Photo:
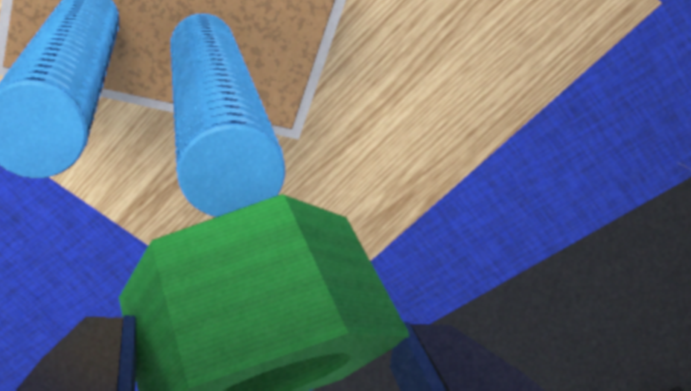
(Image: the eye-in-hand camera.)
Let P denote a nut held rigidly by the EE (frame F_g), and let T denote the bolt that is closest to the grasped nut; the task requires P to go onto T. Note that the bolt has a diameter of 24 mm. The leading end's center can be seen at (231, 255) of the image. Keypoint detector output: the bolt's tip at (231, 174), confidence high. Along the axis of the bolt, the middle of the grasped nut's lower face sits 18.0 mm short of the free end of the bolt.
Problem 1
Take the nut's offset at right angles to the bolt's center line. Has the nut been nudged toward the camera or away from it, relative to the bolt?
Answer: Away from it

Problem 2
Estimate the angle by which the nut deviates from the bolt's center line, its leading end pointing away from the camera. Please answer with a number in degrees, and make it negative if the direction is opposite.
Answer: -31

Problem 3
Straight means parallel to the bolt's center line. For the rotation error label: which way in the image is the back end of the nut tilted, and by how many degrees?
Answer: Right, 9°

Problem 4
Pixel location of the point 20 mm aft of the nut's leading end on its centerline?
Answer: (276, 380)

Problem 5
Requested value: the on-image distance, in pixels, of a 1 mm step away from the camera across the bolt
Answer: 4.1

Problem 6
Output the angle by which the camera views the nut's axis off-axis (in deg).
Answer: 72°

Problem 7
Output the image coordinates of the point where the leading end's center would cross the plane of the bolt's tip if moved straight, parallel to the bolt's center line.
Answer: (221, 197)

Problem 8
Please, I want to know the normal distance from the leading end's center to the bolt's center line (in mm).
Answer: 6.1 mm
